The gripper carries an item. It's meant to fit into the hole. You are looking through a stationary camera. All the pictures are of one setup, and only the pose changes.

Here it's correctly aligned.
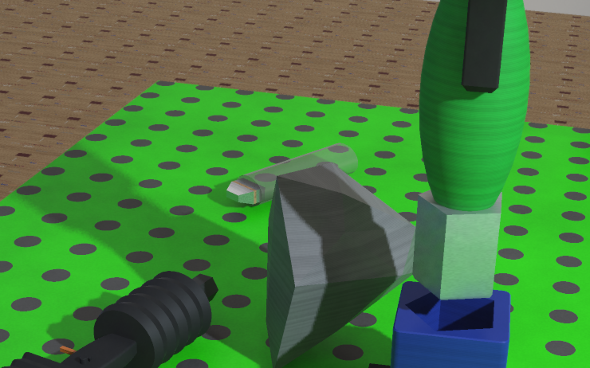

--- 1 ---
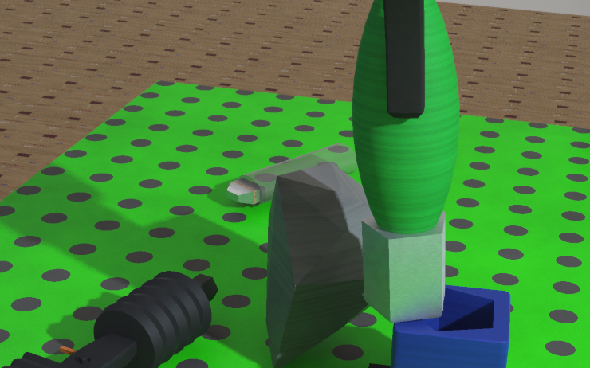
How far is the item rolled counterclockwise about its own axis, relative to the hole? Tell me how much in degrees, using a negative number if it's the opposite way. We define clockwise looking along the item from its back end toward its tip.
+1

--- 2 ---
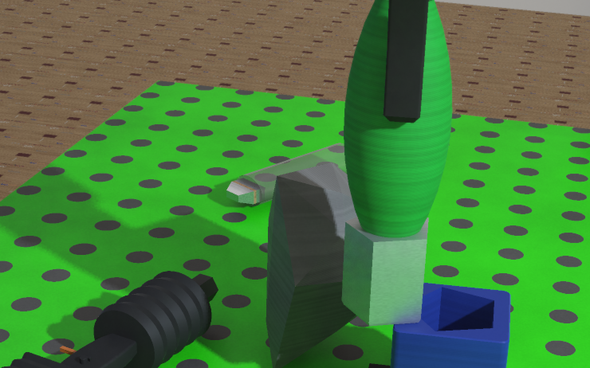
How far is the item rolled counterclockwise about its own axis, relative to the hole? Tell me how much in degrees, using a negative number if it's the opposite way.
+3
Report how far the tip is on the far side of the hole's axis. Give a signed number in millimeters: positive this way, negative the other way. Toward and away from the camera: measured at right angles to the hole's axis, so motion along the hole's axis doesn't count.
-2.6
